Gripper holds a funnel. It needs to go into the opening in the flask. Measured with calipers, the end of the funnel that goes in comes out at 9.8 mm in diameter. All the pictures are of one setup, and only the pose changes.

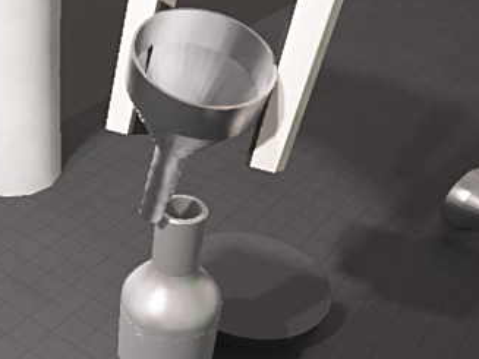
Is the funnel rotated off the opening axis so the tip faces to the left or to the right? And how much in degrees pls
Left, 9°
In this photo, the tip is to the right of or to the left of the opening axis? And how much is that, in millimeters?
Left, 10 mm
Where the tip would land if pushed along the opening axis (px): [150, 216]
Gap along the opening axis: 1 mm

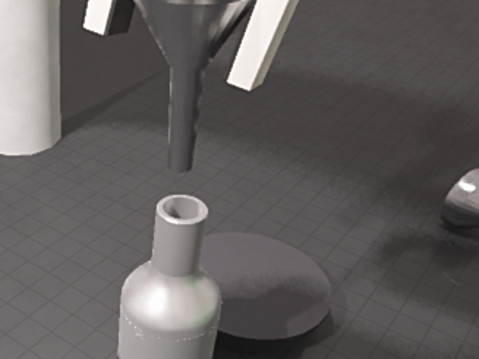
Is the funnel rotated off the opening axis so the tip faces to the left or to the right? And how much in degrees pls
Right, 2°
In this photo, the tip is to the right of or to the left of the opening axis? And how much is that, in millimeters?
Left, 2 mm
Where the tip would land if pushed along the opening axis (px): [174, 208]
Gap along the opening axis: 16 mm

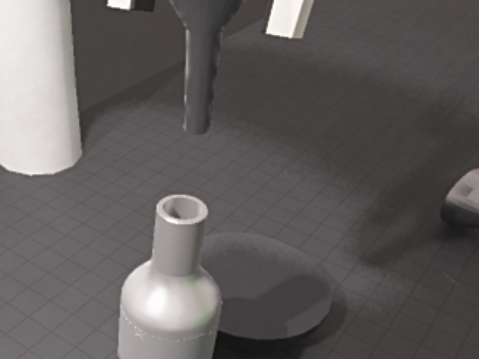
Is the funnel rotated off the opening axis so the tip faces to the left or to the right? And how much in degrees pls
Right, 2°
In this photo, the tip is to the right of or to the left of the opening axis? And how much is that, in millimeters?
Right, 1 mm
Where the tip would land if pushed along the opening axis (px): [187, 202]
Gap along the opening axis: 28 mm

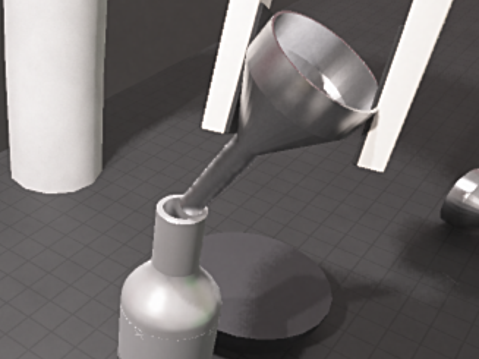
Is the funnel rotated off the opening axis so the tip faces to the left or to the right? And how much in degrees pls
Left, 28°
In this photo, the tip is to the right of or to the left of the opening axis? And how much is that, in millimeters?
Right, 2 mm
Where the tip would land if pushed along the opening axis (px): [188, 211]
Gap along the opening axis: 2 mm

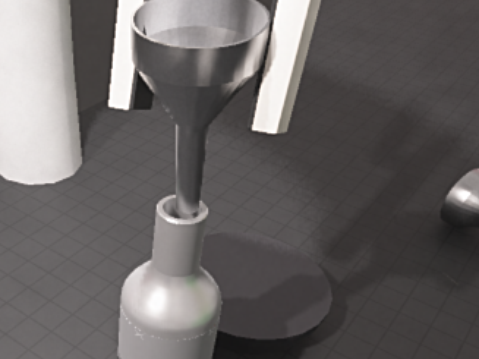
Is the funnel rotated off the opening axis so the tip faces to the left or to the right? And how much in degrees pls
Right, 3°
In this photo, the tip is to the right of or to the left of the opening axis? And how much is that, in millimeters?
Right, 2 mm
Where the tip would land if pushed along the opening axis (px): [186, 210]
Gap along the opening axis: 2 mm

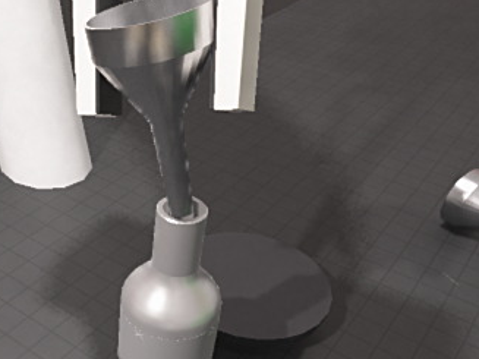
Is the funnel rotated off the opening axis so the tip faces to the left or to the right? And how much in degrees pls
Right, 15°
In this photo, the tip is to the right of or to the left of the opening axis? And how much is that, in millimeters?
0 mm
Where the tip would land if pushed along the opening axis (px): [180, 217]
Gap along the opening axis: 2 mm

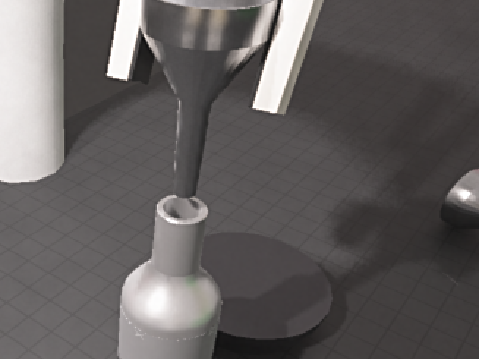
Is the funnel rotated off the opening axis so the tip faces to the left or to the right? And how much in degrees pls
0°
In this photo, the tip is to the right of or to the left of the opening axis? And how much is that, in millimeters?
0 mm
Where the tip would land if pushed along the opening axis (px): [182, 208]
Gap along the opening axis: 6 mm

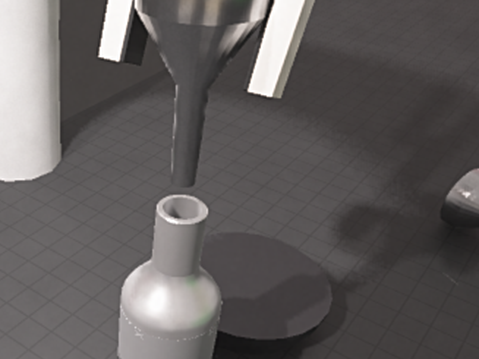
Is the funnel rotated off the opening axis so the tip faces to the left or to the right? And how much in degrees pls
Right, 1°
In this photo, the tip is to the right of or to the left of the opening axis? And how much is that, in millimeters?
Left, 1 mm
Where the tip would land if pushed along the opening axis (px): [179, 212]
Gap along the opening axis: 12 mm
